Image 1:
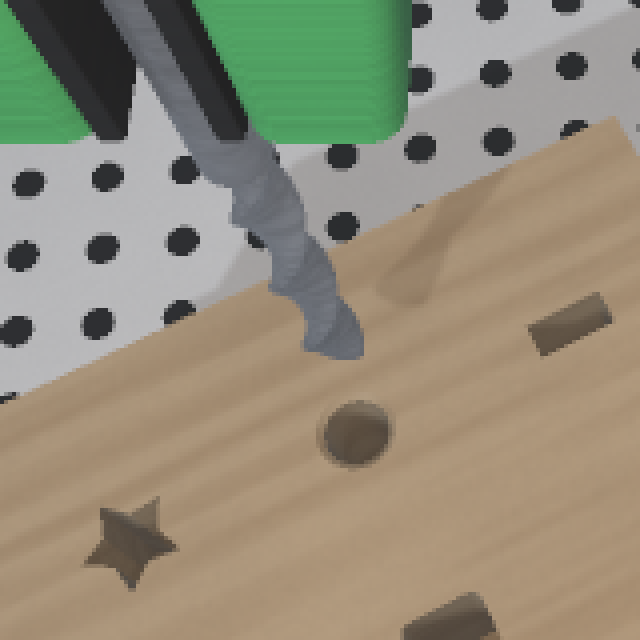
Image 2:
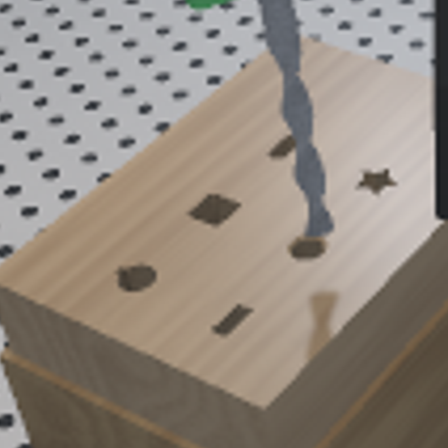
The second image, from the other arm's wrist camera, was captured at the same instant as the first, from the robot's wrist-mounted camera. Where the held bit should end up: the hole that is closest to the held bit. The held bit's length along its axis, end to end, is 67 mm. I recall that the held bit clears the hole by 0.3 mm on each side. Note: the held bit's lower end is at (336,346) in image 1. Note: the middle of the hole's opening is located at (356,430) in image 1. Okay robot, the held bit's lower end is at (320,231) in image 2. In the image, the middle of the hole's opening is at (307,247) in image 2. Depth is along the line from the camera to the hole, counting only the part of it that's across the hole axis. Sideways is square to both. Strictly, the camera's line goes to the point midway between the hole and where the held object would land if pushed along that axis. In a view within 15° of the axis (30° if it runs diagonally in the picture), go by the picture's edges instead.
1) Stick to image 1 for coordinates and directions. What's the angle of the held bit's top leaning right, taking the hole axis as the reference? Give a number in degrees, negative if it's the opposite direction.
1

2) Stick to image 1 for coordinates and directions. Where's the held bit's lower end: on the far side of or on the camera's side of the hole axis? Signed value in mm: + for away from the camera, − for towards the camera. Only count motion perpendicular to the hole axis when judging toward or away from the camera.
4.7

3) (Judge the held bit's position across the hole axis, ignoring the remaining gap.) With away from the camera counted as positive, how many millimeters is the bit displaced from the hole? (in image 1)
4.7 mm

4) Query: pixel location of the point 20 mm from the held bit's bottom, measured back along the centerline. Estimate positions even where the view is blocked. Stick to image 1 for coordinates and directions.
(289,255)

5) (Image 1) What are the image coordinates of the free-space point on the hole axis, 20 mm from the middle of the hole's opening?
(305,351)

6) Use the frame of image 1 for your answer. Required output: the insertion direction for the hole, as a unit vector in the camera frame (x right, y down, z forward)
[0.03, 0.44, 0.90]

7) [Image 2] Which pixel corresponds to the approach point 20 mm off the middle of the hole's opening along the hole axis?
(293,156)

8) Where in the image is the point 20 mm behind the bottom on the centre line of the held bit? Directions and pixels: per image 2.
(302,137)

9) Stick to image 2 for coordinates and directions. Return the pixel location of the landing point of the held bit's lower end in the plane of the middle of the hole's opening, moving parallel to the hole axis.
(324,262)

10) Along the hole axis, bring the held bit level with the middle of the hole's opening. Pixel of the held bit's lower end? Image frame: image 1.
(352,373)

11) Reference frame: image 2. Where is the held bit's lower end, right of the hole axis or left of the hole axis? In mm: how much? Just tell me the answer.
2.5 mm right

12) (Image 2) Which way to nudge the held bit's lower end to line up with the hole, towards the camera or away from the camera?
away

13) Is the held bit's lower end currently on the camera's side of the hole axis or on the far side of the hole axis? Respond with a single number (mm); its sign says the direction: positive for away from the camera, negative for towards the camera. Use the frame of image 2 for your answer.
-4.6
